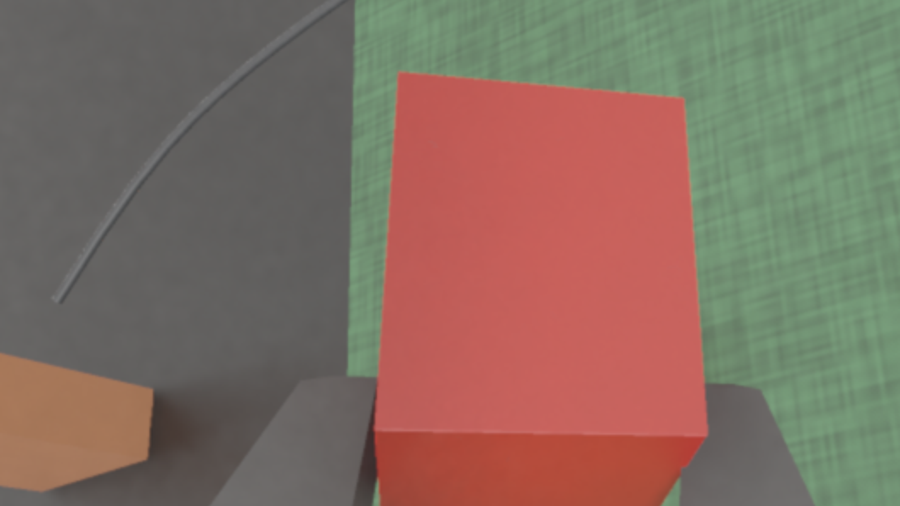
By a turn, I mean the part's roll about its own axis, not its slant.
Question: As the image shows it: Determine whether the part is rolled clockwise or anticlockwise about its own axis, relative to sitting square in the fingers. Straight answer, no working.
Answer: Clockwise
